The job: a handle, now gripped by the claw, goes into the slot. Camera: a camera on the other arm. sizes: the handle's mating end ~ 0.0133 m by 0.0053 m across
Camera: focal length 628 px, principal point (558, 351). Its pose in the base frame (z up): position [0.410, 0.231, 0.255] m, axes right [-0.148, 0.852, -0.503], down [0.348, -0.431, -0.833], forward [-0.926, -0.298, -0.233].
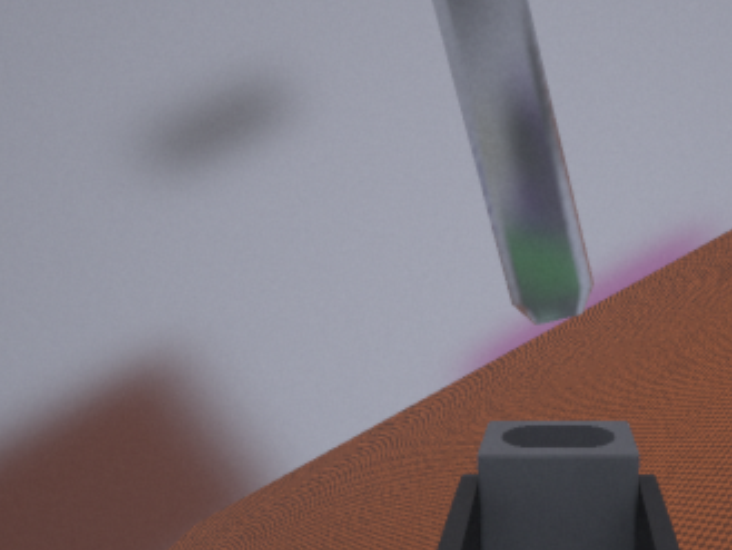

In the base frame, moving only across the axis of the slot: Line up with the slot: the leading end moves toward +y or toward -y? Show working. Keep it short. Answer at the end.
Move to the right ≈ -0.1 mm, along [-0.15, 0.85, -0.50]
Move further from the camera ≈ 6.8 mm, along [-0.98, -0.20, -0.06]
y: -0.1 × 0.85 + 6.8 × -0.2 = -1.4 mm
=> -y
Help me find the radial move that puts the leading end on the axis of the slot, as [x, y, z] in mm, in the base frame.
[-6.6, -1.4, -0.4]
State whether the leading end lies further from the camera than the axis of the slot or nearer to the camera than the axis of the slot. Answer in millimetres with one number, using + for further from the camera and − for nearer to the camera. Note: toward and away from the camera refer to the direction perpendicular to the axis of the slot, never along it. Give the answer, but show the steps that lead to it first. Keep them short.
Leading end at (558, 318), slot at (558, 436)
Gap along the axis ≈ 21.9 mm
Pushed straight in, it lands at (558, 449)
Its miss has a component of 13.7 px nearer to the camera
Scale that way ≈ 2.02 px/mm
Offset = 13.7 / 2.02 = 6.8 mm
=> -6.8
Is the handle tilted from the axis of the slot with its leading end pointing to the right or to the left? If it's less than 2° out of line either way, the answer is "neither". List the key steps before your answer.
Leading end at (558, 318)
30 mm back along its center line: (510, 123)
If it were straight, that would be at (558, 117)
The difference has a component of 48.2 px to the left
At about 6.76 px/mm, that's 48.2 / 6.76 = 7.1 mm
Its rear end leans asin(7.1 / 30) = 14° that way, so its leading end points to the right
=> right
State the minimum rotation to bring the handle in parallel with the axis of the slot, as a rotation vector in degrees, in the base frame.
[-13, -4, 0]
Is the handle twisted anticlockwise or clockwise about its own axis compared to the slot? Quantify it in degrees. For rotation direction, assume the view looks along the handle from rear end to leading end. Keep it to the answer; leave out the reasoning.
0°
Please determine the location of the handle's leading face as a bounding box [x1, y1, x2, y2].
[534, 311, 583, 324]
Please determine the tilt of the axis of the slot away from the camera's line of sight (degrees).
71°
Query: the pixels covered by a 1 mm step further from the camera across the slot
1.9
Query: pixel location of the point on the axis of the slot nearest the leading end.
(558, 312)
